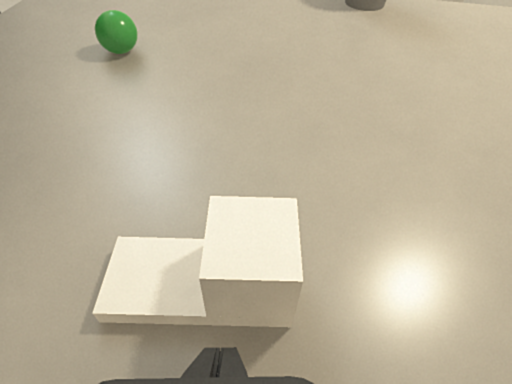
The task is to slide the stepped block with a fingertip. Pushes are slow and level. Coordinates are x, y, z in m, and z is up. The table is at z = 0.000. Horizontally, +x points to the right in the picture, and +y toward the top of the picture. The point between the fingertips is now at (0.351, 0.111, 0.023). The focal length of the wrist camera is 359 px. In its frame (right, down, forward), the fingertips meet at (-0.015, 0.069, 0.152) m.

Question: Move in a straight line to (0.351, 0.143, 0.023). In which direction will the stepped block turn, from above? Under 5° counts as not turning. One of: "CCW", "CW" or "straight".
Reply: straight

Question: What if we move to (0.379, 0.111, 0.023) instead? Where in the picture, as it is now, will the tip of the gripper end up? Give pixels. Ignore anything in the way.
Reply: (287, 354)
